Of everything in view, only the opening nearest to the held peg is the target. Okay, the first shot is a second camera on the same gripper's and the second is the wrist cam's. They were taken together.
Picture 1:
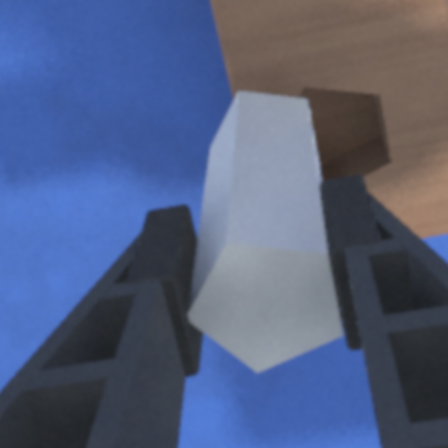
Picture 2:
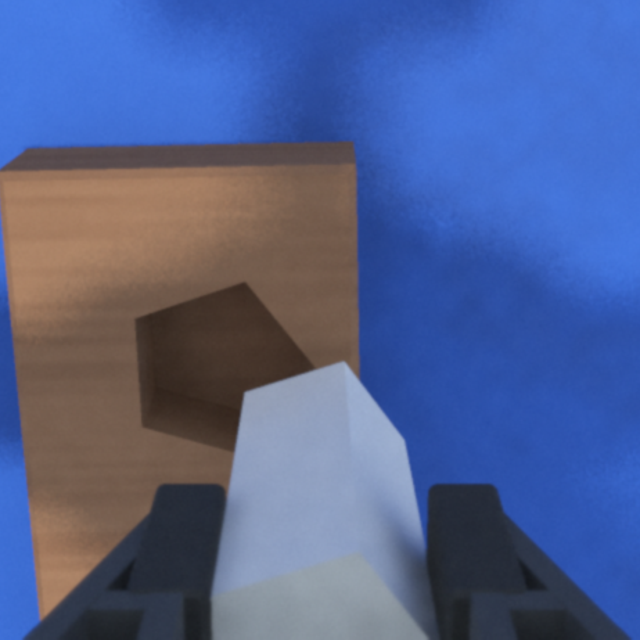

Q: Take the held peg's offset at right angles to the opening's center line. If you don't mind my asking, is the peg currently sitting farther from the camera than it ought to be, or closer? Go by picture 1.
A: closer
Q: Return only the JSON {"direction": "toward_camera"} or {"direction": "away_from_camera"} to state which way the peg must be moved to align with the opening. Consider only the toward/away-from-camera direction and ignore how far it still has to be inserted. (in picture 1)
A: {"direction": "away_from_camera"}
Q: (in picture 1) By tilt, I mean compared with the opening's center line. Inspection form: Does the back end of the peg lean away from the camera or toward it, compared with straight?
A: The back end leans 2° away from the camera.
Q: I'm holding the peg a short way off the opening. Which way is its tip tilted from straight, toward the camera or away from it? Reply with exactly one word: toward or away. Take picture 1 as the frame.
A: toward
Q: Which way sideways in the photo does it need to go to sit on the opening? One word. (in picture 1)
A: right
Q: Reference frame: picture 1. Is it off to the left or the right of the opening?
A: left
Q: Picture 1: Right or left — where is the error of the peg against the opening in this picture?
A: Left
